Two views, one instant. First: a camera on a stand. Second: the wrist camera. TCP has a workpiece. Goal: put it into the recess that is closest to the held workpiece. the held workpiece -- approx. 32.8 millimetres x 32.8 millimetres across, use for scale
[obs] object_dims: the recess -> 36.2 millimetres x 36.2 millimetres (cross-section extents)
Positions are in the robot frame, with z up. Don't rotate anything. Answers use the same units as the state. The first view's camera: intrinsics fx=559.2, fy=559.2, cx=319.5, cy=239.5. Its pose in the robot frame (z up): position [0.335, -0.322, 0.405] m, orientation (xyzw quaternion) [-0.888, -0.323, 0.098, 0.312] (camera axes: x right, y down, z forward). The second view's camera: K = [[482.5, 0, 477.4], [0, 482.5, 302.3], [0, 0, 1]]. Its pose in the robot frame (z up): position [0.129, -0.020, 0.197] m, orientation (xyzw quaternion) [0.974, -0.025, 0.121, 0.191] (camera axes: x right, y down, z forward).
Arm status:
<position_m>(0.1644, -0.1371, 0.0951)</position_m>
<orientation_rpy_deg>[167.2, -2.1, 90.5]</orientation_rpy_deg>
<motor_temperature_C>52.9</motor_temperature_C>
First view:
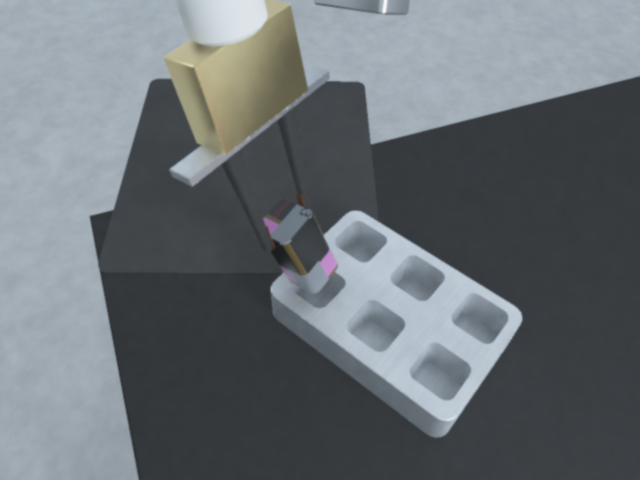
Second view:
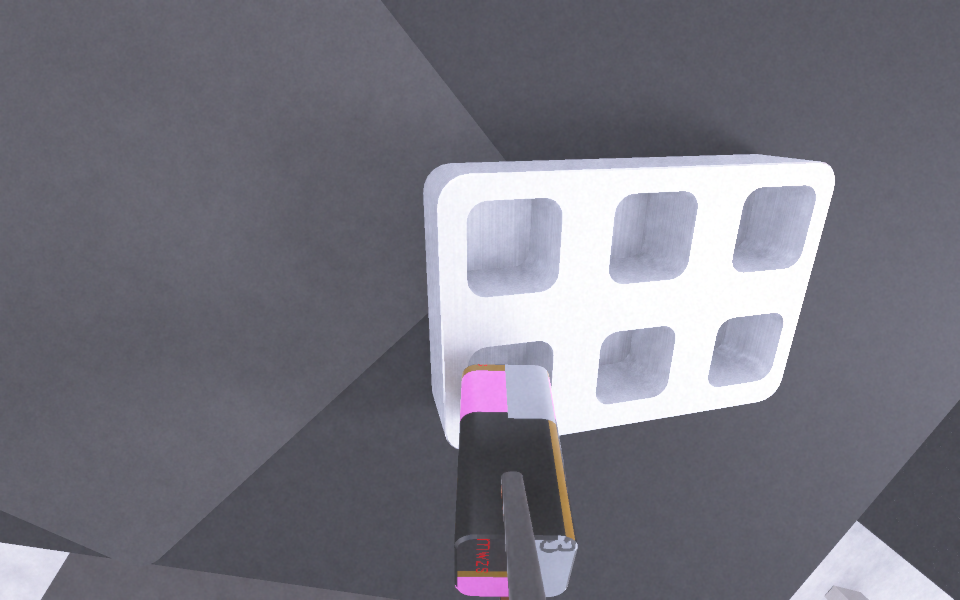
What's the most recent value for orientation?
[167.2, -2.1, 90.5]
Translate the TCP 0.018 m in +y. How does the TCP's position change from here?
(0.0000, 0.0180, 0.0000)
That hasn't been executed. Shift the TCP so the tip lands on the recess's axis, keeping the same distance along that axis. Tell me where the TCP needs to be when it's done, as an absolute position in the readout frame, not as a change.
(0.1705, -0.1386, 0.0951)
